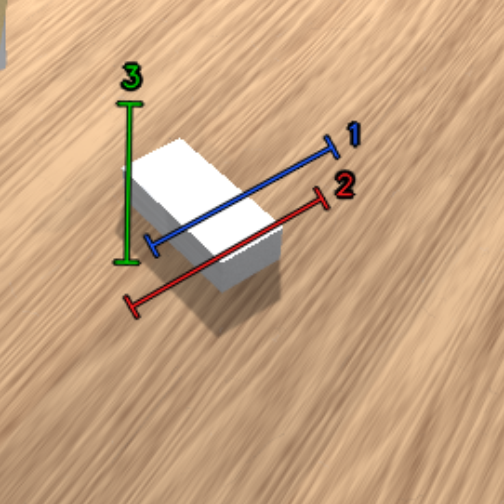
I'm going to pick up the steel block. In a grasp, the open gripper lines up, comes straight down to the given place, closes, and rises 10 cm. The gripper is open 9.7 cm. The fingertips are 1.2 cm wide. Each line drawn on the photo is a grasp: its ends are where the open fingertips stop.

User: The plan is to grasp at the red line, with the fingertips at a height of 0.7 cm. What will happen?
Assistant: It's held firmly, and lifts cleanly.
